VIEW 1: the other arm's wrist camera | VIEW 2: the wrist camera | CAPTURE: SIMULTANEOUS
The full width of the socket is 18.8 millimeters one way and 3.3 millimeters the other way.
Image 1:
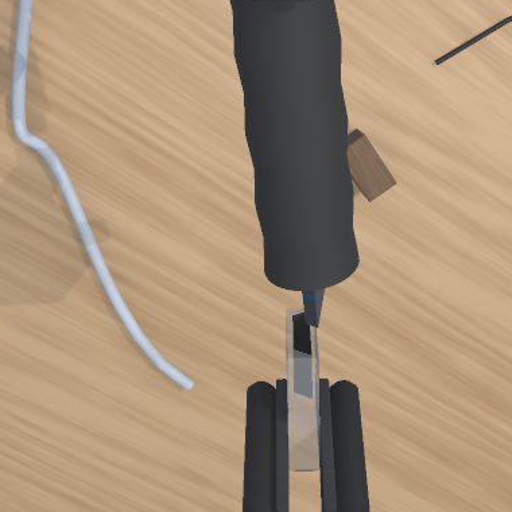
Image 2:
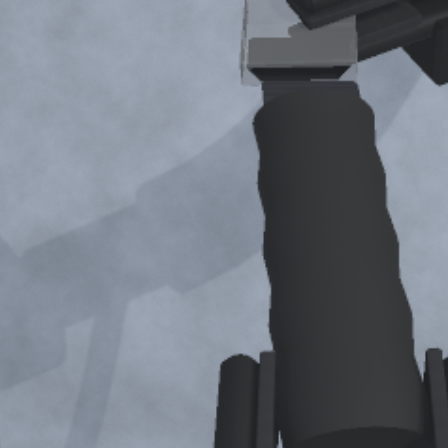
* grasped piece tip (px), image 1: (316, 304)
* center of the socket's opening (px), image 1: (301, 331)
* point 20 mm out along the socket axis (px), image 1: (300, 230)
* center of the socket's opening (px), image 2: (299, 73)
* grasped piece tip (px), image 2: (309, 85)
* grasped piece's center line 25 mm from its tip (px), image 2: (324, 200)
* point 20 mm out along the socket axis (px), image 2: (297, 152)
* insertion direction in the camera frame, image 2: [0.00, -0.69, 0.72]
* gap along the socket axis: 6.3 mm
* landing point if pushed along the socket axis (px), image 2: (309, 62)
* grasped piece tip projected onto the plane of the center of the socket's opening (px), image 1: (316, 335)
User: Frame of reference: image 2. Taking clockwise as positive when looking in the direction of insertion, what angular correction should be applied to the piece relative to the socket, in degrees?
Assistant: -8°
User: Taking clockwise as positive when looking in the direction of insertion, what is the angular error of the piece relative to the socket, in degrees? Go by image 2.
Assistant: 8°
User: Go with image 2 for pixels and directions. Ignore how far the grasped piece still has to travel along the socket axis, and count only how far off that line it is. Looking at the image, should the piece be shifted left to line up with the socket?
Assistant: Yes
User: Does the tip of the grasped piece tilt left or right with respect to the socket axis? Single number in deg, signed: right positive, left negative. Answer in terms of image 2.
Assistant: -6
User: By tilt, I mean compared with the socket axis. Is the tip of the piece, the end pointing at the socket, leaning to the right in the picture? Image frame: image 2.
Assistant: No
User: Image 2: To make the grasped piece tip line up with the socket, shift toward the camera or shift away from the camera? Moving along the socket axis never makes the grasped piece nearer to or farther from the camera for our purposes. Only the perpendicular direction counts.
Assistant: away
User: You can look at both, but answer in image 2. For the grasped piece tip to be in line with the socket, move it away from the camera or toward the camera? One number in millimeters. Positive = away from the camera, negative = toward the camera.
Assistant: 2.8
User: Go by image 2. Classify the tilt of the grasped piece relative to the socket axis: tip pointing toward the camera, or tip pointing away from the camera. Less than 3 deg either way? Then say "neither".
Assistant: toward
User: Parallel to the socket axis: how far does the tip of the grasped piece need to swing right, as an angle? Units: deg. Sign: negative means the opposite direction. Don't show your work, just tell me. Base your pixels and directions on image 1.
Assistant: -5
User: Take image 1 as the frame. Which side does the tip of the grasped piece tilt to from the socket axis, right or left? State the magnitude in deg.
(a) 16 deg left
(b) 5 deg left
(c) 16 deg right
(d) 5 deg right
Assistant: d
